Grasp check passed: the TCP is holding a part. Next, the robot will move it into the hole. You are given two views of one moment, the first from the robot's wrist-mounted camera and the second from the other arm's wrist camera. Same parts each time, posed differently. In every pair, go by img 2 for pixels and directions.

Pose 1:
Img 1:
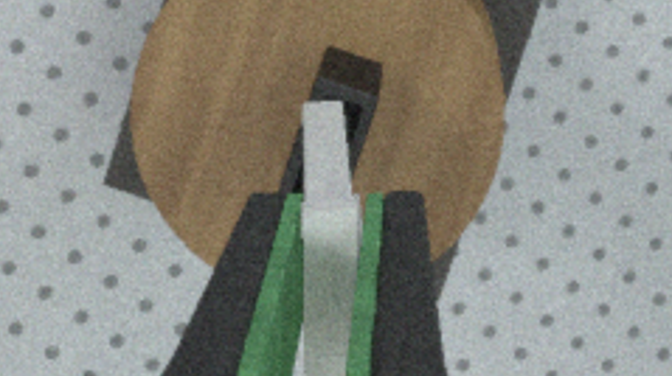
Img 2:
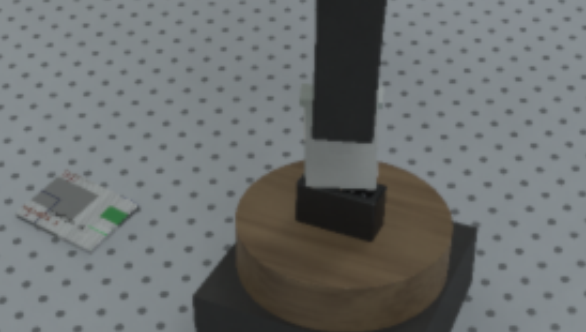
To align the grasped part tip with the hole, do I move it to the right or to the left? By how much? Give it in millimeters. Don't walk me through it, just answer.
0.0 mm

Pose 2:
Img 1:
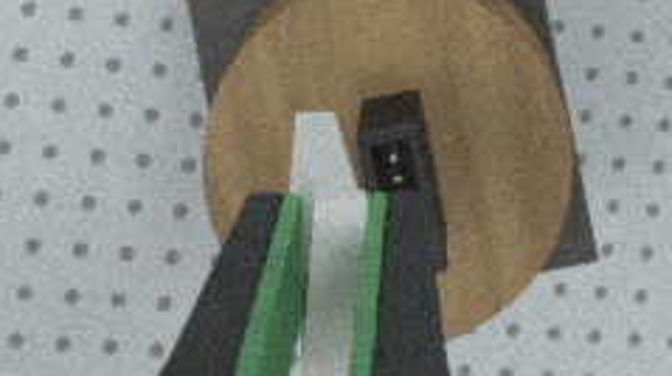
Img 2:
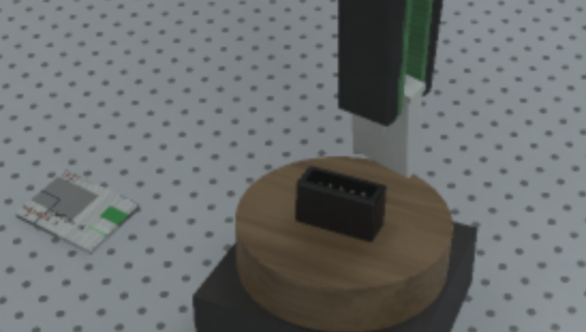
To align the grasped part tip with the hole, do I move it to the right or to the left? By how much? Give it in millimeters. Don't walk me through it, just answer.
11.1 mm left

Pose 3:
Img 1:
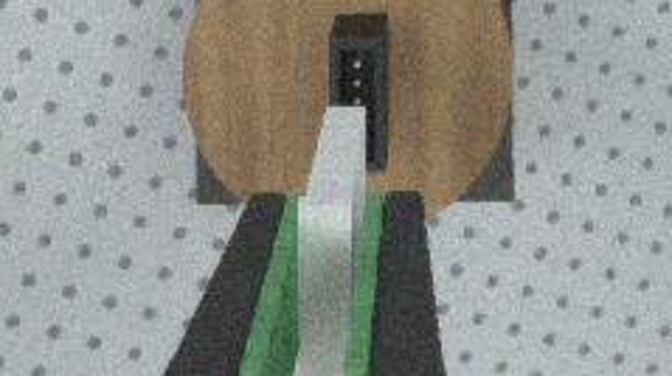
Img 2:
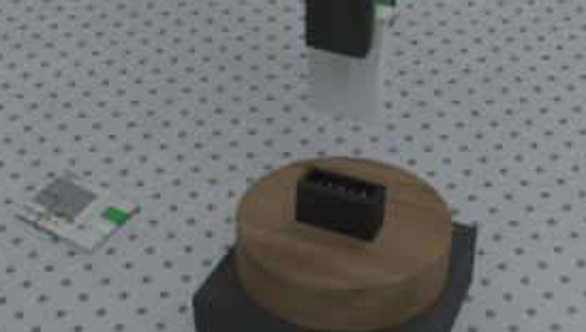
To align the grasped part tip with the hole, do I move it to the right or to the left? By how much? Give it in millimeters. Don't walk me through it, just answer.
0.0 mm

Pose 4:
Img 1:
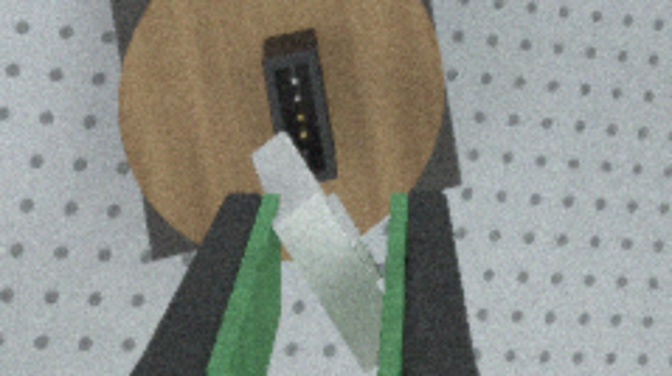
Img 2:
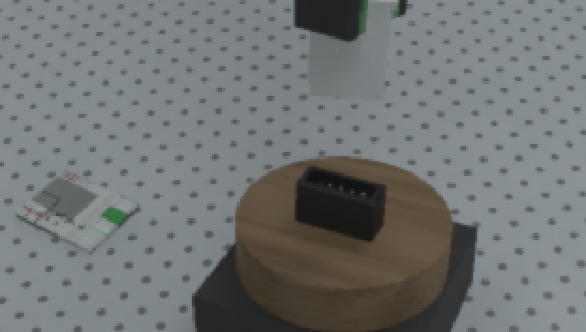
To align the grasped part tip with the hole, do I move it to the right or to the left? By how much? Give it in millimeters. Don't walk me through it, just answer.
0.0 mm
